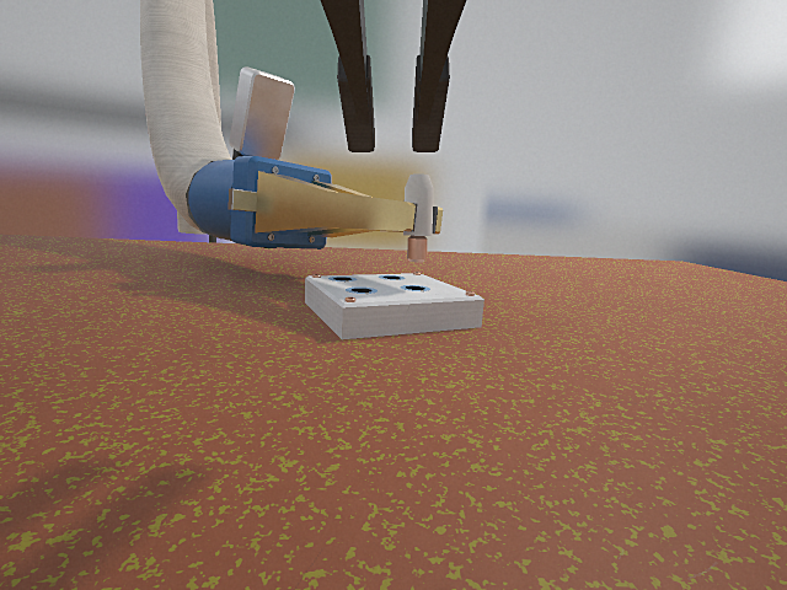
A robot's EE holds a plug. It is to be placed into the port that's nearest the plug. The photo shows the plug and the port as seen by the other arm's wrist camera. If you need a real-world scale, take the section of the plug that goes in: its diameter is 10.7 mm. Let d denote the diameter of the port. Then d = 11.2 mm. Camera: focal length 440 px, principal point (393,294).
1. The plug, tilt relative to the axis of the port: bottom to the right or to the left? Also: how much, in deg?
Right, 2.0°

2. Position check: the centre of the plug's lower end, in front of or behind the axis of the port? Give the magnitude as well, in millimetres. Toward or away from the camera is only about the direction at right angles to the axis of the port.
Hard to tell from this view: somewhere between 14.0 mm in front and 1.0 mm behind. I'd look again from closer, or from another side.
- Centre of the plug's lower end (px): (416,261)
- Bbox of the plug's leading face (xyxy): [409, 261, 423, 262]
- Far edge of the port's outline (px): (415,286)
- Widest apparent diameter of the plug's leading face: 14 px
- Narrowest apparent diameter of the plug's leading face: 1 px
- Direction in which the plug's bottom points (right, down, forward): [-0.02, 0.99, 0.14]
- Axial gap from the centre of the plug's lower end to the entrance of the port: 15.3 mm
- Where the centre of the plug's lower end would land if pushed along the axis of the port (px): (415,289)
